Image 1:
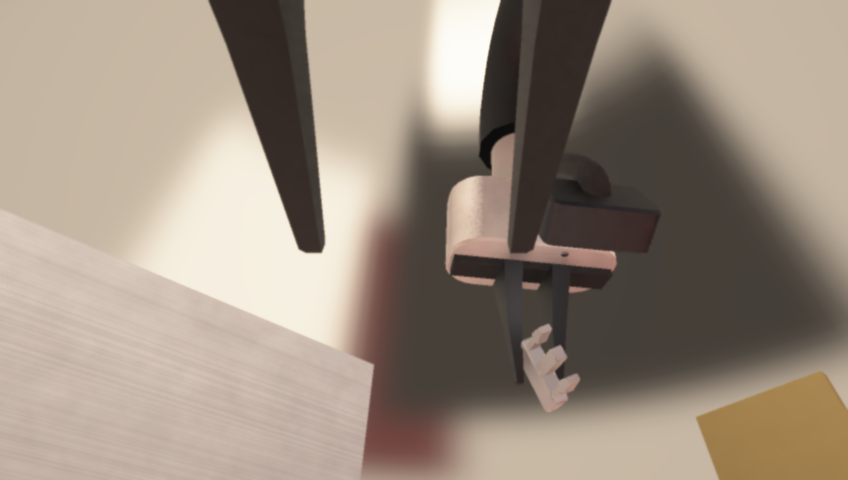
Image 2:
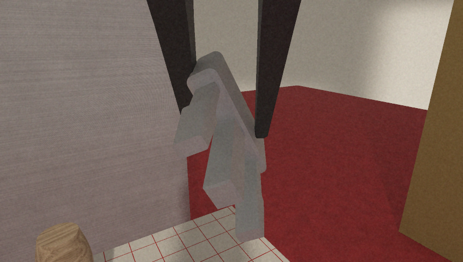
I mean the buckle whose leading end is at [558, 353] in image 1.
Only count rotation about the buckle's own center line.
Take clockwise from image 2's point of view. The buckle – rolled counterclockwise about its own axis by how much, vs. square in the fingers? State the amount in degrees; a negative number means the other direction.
25.3
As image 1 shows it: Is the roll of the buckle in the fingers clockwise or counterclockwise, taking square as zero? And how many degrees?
Counterclockwise, 25.3°
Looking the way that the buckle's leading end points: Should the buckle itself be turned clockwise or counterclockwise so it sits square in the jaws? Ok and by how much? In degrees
Counterclockwise, 25.3°
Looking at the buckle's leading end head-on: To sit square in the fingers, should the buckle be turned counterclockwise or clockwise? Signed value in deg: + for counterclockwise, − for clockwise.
-25.3
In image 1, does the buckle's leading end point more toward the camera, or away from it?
Toward
